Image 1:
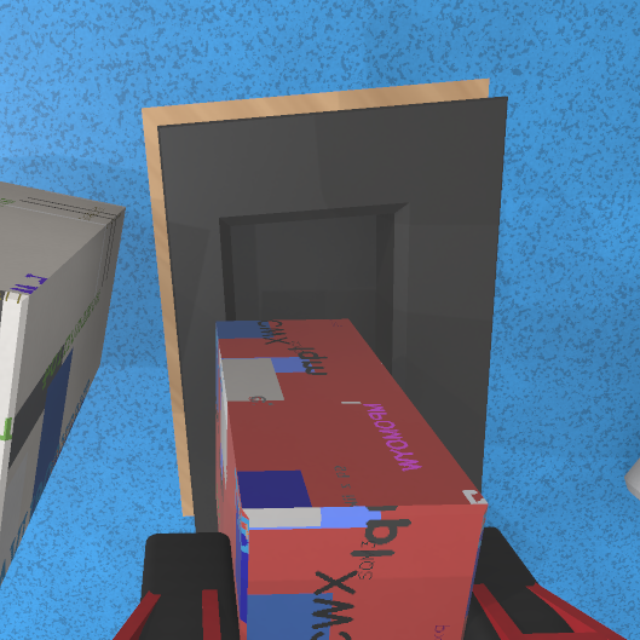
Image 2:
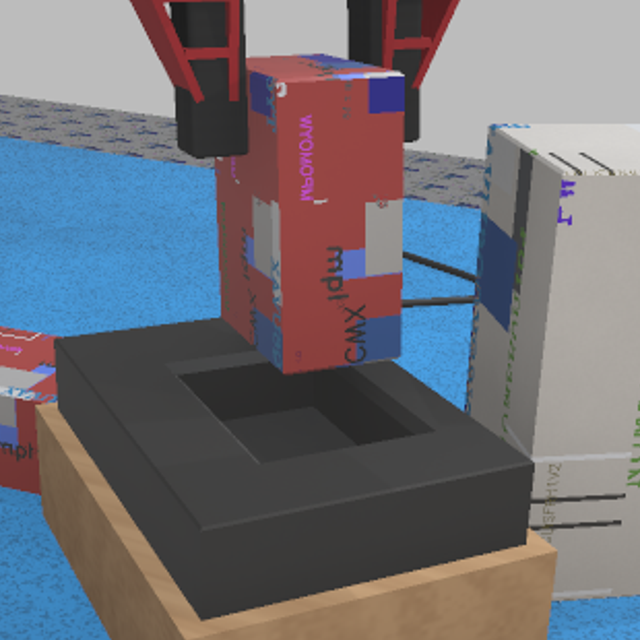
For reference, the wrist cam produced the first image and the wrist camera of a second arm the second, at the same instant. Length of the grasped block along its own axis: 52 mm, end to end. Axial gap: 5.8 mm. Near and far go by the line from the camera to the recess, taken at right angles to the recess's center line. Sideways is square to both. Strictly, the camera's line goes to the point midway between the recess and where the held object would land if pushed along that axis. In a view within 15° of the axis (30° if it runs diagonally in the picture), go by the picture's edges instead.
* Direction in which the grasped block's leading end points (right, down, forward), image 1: [-0.02, -0.34, 0.94]
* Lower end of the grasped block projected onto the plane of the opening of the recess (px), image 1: (274, 398)
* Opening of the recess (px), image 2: (292, 395)
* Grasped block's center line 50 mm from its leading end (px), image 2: (302, 75)

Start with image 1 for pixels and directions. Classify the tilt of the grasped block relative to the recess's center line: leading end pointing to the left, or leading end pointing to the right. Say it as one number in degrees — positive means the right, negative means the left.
0
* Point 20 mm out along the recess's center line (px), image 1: (340, 377)
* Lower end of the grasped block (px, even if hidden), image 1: (278, 411)

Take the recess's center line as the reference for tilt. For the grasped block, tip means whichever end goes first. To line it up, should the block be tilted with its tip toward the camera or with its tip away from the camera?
Tilt it 3° with its tip away from the camera.

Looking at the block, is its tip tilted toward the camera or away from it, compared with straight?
toward
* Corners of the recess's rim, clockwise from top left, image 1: (230, 227), (398, 214), (394, 433), (244, 443)
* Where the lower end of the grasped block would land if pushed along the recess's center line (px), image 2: (306, 366)

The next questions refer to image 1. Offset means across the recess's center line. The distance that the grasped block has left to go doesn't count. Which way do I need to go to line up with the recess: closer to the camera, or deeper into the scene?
Closer to the camera.

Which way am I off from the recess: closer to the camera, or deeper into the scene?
Deeper into the scene.

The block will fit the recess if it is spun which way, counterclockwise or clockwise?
counterclockwise

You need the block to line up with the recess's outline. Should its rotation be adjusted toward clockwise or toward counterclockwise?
It should be adjusted toward counterclockwise.
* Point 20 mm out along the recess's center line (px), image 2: (294, 293)
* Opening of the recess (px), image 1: (316, 336)
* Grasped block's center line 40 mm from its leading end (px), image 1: (326, 573)
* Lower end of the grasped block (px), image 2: (306, 338)

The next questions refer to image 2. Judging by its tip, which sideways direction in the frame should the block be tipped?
Left

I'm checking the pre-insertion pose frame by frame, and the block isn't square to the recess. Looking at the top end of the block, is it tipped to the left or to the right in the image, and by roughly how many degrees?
To the left, about 2°
